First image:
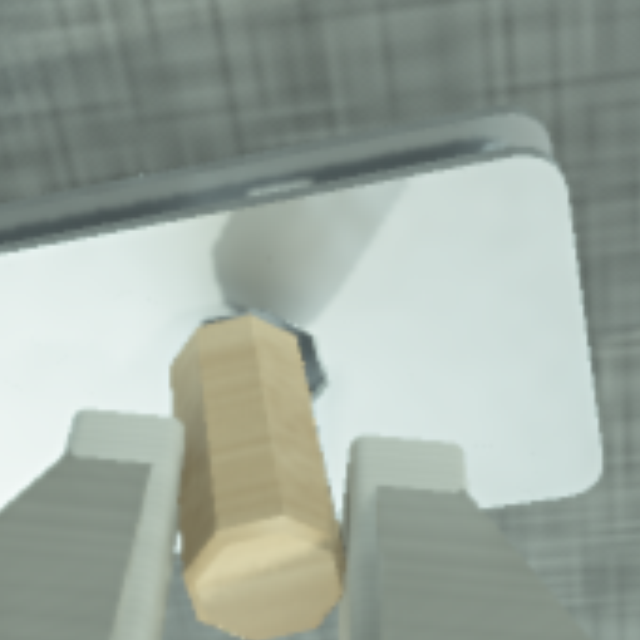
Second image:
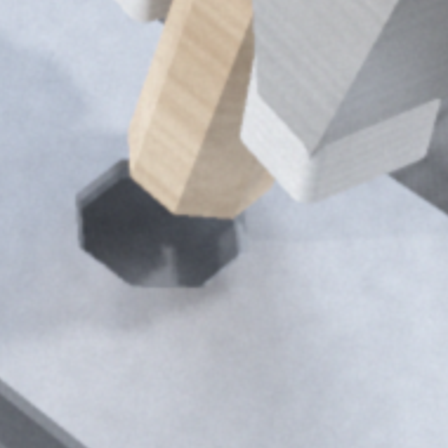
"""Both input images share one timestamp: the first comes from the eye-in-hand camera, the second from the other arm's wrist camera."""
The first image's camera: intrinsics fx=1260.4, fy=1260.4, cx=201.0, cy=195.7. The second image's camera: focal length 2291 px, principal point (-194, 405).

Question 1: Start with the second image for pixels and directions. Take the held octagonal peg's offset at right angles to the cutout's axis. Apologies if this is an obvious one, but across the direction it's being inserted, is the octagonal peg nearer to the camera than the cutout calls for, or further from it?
further
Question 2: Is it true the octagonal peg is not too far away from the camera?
No
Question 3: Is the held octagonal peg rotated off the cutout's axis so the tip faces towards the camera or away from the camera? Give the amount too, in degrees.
Away, 4°
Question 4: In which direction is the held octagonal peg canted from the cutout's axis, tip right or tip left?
Left
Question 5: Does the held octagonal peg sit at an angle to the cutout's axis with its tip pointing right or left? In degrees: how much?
Left, 6°
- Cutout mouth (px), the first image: (250, 372)
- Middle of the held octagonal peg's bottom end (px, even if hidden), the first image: (237, 366)
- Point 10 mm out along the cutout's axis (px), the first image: (248, 435)
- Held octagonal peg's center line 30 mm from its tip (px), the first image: (269, 588)
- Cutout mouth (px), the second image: (161, 222)
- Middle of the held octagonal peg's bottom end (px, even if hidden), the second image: (197, 164)
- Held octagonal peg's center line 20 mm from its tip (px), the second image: (253, 23)
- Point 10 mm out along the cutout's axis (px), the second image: (175, 149)
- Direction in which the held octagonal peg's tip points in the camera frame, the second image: [-0.09, 0.52, 0.85]
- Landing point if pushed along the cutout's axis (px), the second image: (190, 196)
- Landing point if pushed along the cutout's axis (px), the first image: (238, 340)
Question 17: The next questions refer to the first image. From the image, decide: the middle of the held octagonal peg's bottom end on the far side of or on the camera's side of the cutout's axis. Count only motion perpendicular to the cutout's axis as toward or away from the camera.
Camera's side
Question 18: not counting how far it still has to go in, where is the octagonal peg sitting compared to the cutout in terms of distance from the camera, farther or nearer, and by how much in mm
nearer, 4.2 mm
